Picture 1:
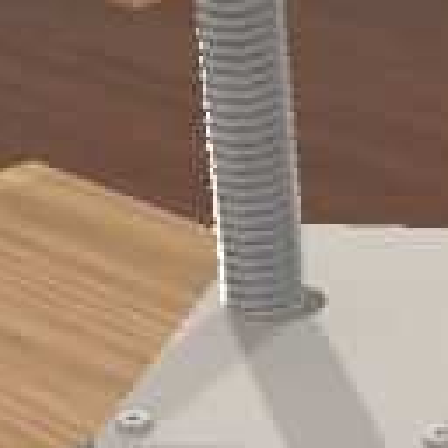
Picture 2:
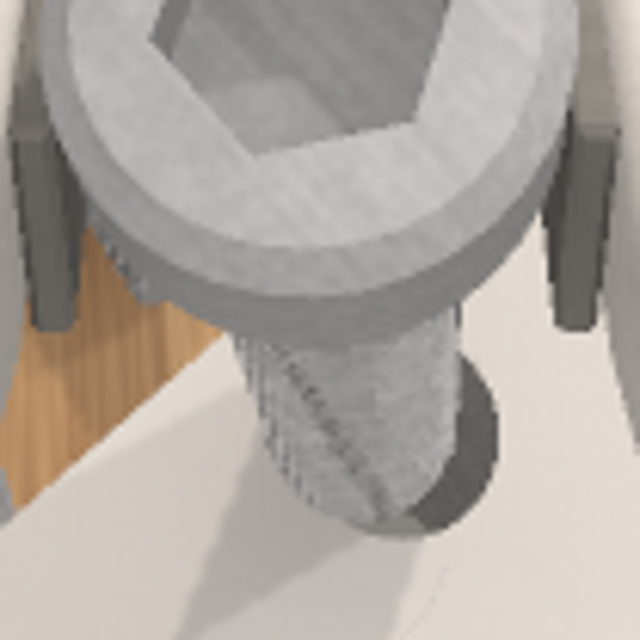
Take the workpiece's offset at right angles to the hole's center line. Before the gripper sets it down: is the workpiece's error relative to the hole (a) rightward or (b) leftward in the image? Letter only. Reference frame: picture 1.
b

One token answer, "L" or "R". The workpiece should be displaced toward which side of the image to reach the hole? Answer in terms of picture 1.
R

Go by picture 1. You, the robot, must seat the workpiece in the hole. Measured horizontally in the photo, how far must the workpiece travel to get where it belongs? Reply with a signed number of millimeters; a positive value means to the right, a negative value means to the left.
+3 mm

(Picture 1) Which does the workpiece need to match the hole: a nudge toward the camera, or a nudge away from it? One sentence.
It needs a nudge away from the camera.

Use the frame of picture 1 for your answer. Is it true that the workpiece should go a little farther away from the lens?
Yes

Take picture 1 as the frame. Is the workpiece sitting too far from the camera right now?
No

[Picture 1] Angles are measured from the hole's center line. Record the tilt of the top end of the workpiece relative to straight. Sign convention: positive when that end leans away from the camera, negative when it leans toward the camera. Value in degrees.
-6°
